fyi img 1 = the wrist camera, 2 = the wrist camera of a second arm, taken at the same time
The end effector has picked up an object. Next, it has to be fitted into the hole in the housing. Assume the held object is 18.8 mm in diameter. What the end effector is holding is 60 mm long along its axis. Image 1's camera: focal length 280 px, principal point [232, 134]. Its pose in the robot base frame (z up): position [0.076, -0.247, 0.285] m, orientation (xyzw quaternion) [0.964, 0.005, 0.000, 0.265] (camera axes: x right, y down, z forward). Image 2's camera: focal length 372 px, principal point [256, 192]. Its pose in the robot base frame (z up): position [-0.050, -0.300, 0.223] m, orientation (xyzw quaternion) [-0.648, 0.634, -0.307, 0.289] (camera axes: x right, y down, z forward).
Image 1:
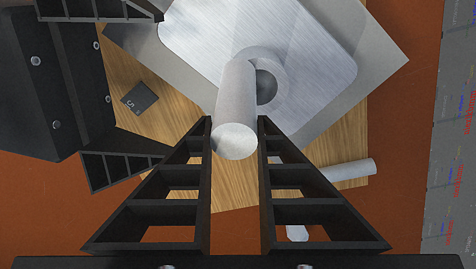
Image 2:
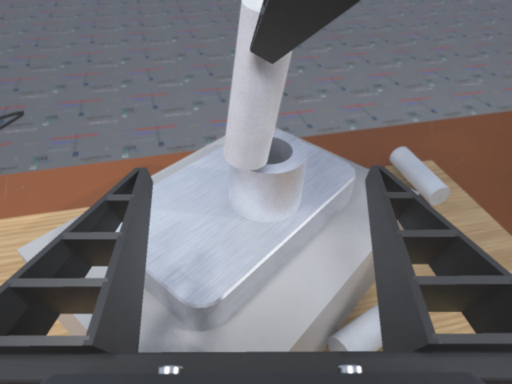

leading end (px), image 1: [238, 74]
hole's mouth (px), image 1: [258, 88]
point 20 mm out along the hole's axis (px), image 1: [261, 102]
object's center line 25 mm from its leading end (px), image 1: [237, 96]
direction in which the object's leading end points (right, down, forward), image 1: [0.05, -0.61, 0.79]
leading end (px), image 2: [245, 155]
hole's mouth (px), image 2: [267, 149]
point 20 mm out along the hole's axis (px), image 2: [270, 109]
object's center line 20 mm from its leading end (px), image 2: [252, 114]
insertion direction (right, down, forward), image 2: [-0.03, 0.76, 0.64]
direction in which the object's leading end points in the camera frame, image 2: [-0.15, 0.72, 0.67]
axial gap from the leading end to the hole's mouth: 4.5 mm
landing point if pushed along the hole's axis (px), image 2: [245, 164]
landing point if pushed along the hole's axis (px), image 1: [238, 71]
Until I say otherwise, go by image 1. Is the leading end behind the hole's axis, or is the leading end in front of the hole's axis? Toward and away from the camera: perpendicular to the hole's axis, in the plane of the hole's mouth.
in front
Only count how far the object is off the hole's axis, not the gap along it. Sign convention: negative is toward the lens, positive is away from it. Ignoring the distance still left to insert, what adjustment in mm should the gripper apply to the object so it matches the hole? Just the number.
11.7
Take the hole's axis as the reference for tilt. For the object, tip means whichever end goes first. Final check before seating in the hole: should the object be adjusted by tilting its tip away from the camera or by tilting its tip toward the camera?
It should be adjusted by tilting its tip 6° away from the camera.
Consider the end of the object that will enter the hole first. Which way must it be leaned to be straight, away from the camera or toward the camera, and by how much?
Away from the camera, 6°
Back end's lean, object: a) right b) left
b
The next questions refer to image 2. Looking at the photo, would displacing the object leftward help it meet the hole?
No
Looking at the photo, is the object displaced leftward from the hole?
Yes
